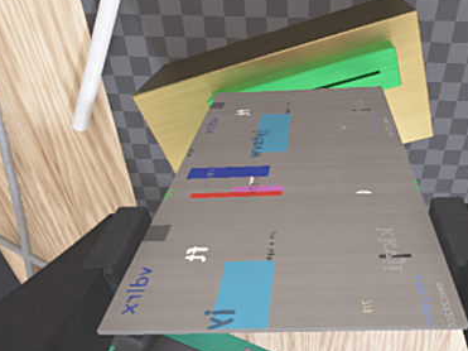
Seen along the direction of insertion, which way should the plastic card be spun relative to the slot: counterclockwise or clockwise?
It should be spun counterclockwise.

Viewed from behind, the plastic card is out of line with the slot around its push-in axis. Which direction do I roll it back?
Counterclockwise

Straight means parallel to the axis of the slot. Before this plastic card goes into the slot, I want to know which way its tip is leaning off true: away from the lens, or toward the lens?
Toward the lens

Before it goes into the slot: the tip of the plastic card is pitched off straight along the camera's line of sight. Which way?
Toward the lens

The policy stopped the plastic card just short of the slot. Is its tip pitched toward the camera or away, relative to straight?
Its tip is pitched toward the camera.

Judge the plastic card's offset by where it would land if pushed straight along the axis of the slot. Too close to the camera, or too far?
Too close.

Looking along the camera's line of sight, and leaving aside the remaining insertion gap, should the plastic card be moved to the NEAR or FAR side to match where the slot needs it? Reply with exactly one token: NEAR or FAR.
FAR

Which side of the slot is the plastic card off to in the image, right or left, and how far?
Left, 1 mm

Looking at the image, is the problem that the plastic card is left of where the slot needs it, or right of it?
It's left of it.
